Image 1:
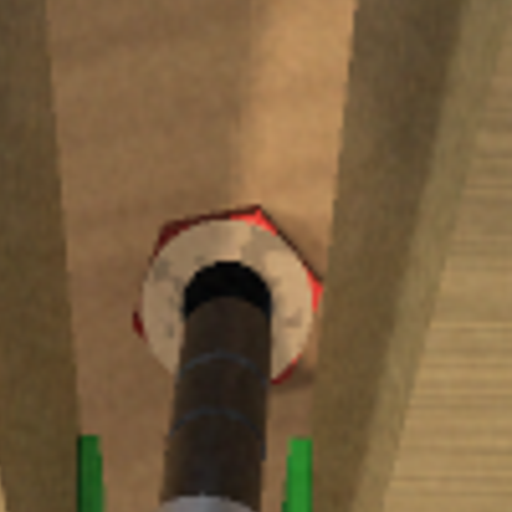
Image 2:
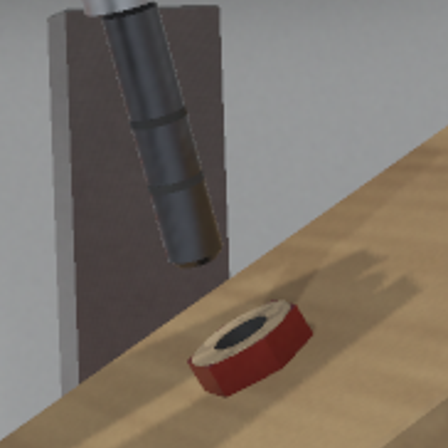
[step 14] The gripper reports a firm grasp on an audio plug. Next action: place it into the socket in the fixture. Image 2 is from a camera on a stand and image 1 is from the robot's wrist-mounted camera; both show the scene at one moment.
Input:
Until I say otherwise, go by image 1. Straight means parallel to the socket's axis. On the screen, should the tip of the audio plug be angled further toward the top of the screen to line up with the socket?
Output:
No
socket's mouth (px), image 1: (226, 307)
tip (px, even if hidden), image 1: (228, 334)
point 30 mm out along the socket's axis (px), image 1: (231, 402)
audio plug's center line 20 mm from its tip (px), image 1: (212, 479)
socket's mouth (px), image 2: (241, 333)
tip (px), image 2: (197, 261)
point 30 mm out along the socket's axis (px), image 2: (104, 105)
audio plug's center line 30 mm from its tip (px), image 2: (126, 2)
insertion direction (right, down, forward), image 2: [0.49, 0.85, 0.20]
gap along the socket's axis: 9.7 mm
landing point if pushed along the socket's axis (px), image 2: (240, 333)
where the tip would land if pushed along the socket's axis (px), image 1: (226, 307)
